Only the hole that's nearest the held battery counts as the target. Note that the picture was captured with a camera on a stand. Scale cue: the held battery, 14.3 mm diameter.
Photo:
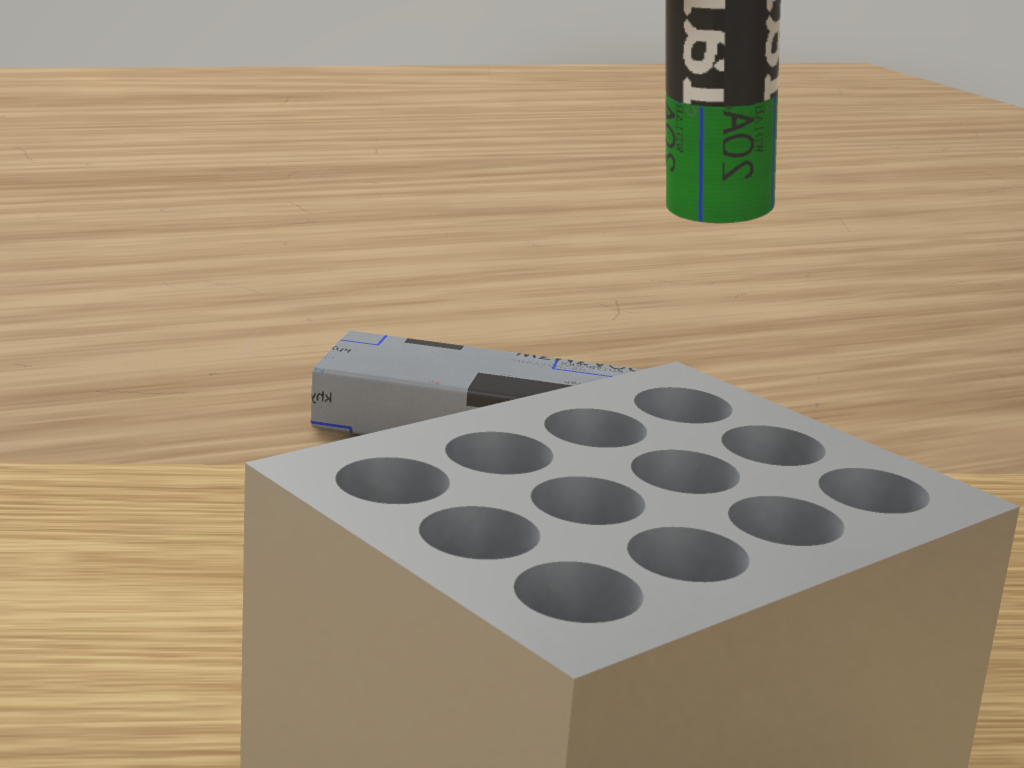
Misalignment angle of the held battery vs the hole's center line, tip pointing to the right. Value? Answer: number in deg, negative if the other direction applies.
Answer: 5.7

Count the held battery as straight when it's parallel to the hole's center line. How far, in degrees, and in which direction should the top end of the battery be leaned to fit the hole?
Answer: 5.7° to the right

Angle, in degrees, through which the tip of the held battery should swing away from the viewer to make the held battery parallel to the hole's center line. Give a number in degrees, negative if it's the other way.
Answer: -5.8

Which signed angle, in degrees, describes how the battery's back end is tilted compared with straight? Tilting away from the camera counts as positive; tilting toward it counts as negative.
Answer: -5.8°

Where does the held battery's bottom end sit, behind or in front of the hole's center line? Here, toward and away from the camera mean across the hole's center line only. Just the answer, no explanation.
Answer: In front

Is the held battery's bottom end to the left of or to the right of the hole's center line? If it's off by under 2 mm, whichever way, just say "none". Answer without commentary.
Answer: none

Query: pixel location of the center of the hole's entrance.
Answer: (685, 471)

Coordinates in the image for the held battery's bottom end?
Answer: (720, 206)

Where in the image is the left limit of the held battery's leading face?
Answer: (666, 206)

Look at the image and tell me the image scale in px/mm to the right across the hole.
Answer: 7.0

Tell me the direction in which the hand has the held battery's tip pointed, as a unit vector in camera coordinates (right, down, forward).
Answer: [0.04, 0.90, 0.43]

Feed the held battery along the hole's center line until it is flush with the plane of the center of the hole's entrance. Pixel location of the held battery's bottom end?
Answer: (687, 480)

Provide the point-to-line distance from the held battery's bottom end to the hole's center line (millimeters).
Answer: 3.5
